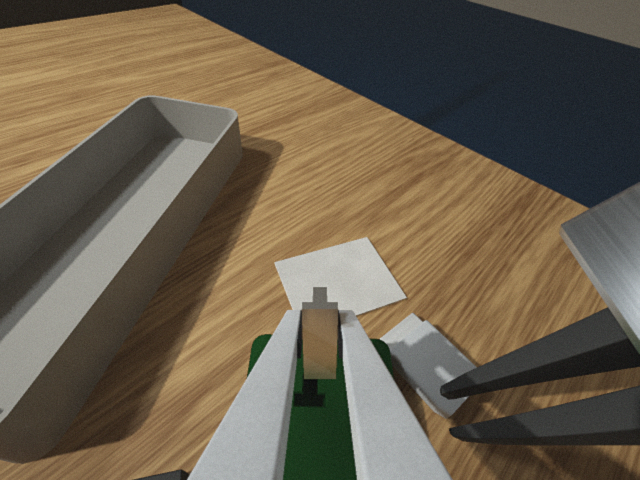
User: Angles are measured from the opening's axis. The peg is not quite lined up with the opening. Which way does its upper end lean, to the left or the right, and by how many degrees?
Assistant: To the left, 6.6°
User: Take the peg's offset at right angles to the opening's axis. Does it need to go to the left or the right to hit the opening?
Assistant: left
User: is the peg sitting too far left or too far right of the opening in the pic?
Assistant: too far right
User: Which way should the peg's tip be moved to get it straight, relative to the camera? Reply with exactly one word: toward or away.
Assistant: away
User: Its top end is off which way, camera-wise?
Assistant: Away from the camera.
